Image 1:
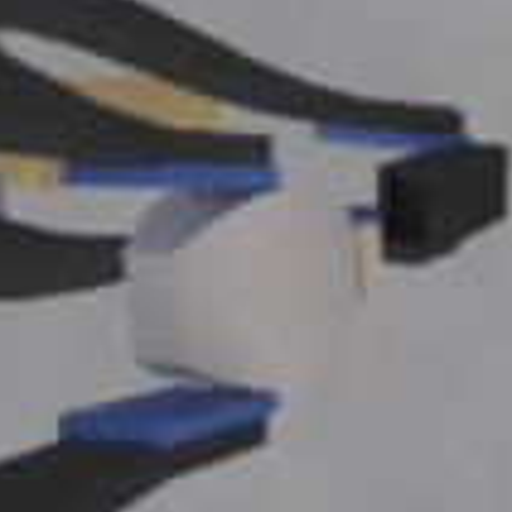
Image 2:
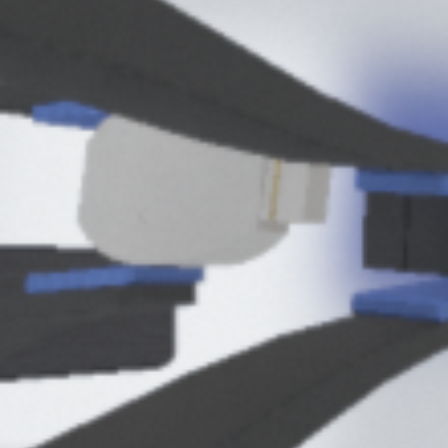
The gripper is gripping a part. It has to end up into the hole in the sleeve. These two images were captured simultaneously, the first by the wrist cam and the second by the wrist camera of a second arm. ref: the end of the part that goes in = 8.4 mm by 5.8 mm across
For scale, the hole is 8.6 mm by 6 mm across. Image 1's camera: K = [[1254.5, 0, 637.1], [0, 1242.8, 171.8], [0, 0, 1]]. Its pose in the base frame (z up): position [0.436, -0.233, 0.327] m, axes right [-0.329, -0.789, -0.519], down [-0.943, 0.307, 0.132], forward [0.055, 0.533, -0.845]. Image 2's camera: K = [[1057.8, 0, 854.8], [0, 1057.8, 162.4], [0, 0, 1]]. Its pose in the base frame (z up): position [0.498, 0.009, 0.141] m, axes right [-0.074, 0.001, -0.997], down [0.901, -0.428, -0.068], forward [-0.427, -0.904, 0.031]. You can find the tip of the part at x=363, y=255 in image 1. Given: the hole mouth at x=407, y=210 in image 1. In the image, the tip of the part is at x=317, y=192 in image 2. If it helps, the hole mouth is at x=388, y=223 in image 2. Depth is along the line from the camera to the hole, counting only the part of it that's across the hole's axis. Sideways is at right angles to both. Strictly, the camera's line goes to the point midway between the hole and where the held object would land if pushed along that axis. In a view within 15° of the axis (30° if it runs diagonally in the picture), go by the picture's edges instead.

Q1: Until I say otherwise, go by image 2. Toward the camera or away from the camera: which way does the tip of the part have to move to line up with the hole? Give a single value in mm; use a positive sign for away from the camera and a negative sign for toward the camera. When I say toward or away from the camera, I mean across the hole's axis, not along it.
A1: 0.7
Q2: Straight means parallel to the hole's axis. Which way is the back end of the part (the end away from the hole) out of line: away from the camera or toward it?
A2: Toward it
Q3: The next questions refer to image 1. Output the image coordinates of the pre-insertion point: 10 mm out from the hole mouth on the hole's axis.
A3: x=374, y=224
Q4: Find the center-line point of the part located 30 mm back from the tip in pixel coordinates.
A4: x=161, y=305
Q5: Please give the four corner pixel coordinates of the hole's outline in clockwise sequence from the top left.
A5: x=386, y=175, x=430, y=180, x=427, y=245, x=384, y=240
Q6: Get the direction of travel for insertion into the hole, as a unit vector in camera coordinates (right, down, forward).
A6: [0.22, -0.14, 0.97]
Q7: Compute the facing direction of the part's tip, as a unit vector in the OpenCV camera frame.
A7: [0.48, -0.11, 0.87]
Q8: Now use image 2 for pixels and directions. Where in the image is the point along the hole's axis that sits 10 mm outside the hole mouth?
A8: x=331, y=219
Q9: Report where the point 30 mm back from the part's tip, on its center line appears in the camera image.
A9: x=109, y=183
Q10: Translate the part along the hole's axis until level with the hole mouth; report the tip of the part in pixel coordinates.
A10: x=387, y=197
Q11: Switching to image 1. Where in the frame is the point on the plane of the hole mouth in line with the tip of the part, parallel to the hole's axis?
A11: x=403, y=236
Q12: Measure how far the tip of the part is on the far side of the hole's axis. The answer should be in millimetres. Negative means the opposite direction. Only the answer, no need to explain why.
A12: 2.1
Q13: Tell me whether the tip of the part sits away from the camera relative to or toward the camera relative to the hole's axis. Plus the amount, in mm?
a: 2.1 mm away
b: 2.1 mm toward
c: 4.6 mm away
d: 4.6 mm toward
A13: a
